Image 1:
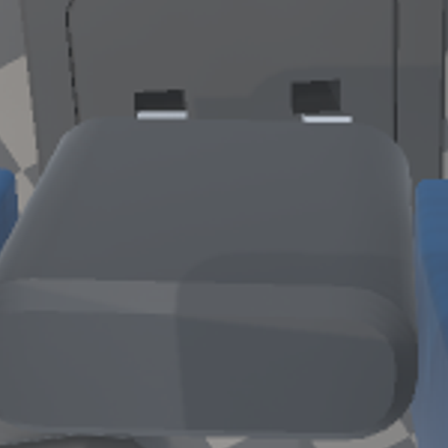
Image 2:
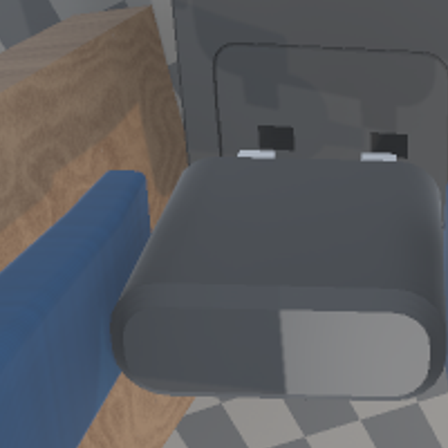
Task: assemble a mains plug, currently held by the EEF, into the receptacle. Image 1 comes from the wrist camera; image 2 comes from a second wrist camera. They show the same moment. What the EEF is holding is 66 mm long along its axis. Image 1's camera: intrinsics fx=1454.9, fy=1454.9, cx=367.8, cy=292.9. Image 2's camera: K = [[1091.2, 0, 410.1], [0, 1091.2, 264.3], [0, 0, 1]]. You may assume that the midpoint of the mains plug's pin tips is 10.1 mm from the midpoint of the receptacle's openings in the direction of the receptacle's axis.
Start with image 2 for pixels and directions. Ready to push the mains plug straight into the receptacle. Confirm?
Not yet. Swing the mains plug's tail end 11° to the left, pivoting on its tip. Then push it straight in.
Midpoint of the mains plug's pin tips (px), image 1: (245, 126)
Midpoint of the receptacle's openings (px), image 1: (239, 102)
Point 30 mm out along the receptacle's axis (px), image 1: (263, 185)
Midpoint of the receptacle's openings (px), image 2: (332, 141)
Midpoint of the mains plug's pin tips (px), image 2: (318, 161)
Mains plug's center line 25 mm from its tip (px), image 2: (306, 219)
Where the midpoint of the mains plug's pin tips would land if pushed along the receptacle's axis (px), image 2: (332, 142)
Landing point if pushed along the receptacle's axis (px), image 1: (237, 101)

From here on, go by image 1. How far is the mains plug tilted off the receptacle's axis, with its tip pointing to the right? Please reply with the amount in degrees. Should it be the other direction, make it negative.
+10

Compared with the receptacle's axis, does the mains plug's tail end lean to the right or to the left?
Left

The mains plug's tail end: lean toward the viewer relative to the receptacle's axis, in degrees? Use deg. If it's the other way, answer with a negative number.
+3

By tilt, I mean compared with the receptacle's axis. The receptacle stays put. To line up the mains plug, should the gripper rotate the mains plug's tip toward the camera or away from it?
Rotate the tip 3° toward the camera.
